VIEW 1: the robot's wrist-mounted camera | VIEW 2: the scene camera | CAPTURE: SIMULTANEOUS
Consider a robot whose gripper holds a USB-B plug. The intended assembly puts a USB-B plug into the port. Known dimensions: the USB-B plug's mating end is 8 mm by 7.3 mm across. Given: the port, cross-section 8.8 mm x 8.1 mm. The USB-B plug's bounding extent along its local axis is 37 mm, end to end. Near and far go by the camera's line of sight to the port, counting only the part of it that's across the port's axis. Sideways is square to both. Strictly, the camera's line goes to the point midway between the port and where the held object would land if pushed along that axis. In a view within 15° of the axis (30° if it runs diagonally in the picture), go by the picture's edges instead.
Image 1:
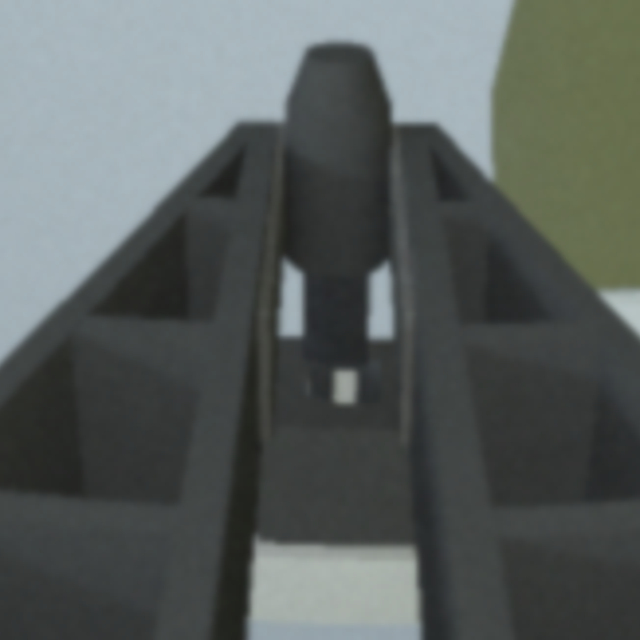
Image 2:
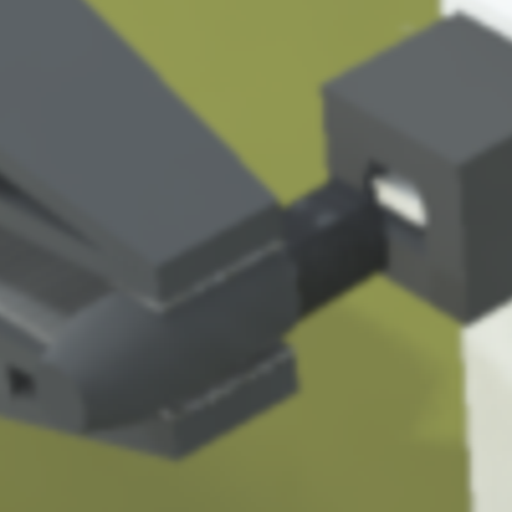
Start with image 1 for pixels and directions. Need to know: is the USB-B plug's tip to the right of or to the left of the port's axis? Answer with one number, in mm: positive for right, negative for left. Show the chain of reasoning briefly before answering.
Leading end at x=335, y=348, port at x=344, y=381
Gap along the axis ≈ 4.4 mm
Pushed straight in, it lands at x=335, y=379
Its miss has a component of 9.4 px left
Scale that way ≈ 8.84 px/mm
Offset = 9.4 / 8.84 = 1.1 mm
So: -1.1
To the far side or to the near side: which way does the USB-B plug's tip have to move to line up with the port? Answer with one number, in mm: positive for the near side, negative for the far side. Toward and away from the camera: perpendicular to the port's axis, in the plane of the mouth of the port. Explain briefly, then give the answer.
Image 1: leading end at x=335, y=348, port at x=344, y=381
Image 2: leading end at x=360, y=218, port at x=394, y=206
Let g be the gap along the axis, d the offset away from image 1's camera, and s the offset to the right in image 1
s ≈ -1.1 mm
In image 1 it looks 3.8 mm out along the axis: 0.83 g + 0.56 d = 3.8
In image 2 it looks 3.3 mm out along the axis: 0.85 g - 0.39 d + 0.34 s = 3.3
Solving: g = 4.4 mm, d = 0.2 mm
So: 0.2
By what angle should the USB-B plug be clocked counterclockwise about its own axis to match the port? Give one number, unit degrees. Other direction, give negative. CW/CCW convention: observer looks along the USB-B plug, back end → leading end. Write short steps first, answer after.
Across its leading end, its midline runs from x=303, y=347 to x=368, y=348
Matched to the port, that would run from x=303, y=347 to x=368, y=349
So it's rolled about 2° counterclockwise
So: -2
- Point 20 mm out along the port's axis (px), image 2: x=231, y=298
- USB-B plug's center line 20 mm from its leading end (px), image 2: x=199, y=314
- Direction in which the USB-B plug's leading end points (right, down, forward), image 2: [0.67, -0.37, 0.64]
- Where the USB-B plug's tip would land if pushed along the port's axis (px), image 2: x=395, y=198
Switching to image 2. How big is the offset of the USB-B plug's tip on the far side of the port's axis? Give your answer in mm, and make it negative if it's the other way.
-0.9
